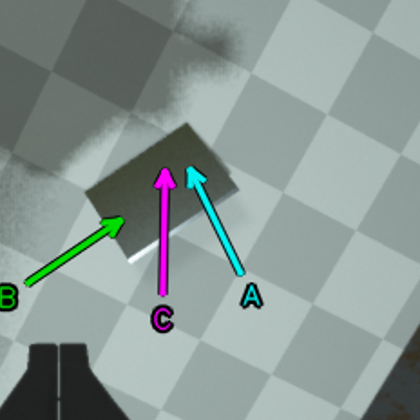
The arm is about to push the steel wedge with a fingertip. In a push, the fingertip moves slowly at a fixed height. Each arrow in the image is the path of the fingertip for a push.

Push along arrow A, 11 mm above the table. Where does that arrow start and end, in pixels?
From (240, 273) to (190, 170)

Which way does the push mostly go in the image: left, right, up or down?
up

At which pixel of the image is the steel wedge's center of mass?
(163, 198)

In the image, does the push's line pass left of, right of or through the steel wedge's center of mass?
Right of it

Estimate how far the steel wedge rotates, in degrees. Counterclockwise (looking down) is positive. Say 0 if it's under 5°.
42
